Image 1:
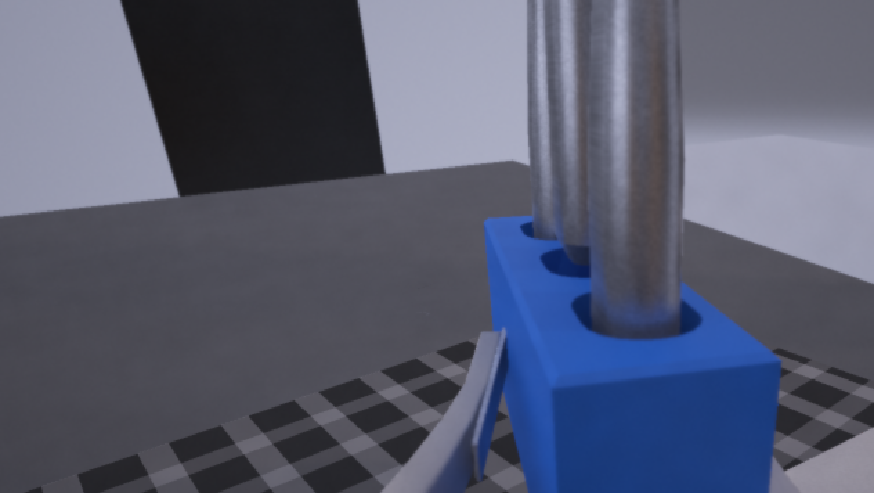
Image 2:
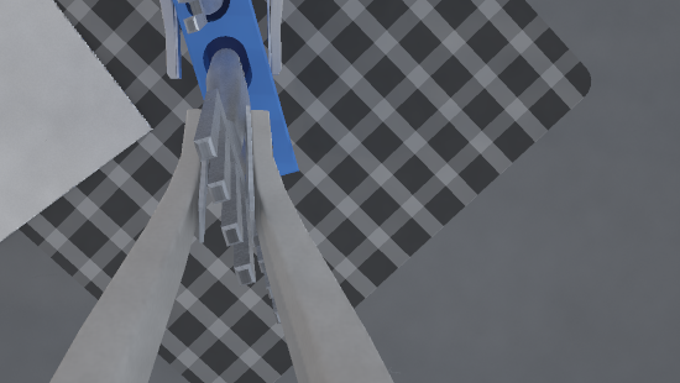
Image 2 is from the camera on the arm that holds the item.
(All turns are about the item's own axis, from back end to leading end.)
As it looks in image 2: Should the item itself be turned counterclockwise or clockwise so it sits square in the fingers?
Clockwise
